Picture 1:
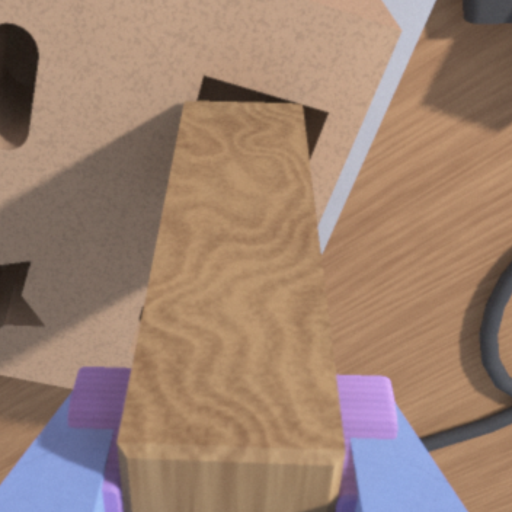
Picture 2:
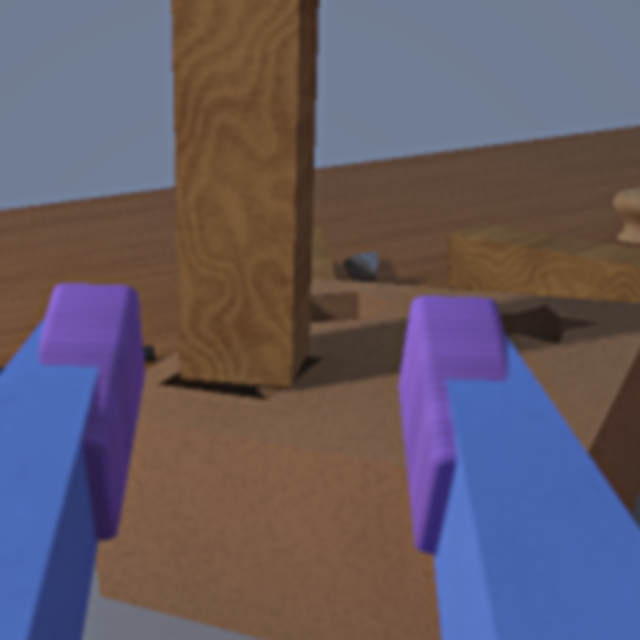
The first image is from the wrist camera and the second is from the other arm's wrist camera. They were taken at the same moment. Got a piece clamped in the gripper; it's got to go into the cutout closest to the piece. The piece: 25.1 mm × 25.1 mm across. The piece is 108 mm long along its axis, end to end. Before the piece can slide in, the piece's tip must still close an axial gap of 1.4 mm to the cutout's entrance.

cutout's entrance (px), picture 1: (246, 155)
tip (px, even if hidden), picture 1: (241, 157)
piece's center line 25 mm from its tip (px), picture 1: (239, 208)
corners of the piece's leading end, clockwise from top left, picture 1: (190, 104), (295, 107), (288, 206), (191, 203)
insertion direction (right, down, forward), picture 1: [-0.04, -0.69, 0.72]
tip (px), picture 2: (247, 366)
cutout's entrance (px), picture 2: (242, 371)
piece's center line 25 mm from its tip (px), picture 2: (247, 262)
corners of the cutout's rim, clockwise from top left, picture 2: (156, 384), (219, 345), (323, 357), (268, 400)
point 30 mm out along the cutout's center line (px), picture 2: (233, 244)
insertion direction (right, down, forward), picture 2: [0.06, 0.94, 0.33]
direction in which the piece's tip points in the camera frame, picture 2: [-0.01, 0.93, 0.37]
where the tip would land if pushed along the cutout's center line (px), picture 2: (247, 371)
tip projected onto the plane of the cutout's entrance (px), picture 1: (241, 154)
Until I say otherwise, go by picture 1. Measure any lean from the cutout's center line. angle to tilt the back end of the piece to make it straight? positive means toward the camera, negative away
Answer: -2°
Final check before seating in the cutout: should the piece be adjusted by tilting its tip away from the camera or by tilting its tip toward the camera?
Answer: It should be adjusted by tilting its tip 2° toward the camera.
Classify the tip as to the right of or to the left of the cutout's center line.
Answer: left
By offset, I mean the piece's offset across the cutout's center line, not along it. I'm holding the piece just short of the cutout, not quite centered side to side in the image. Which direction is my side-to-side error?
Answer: Leftward.
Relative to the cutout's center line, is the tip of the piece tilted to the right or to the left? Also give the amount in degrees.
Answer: 4° right
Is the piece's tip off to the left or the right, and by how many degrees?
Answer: The right, 4°
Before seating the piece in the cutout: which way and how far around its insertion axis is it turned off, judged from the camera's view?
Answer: counterclockwise 16°
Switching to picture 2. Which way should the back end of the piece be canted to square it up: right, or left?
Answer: It should be canted left.
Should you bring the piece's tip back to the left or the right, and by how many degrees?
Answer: The right, 4°
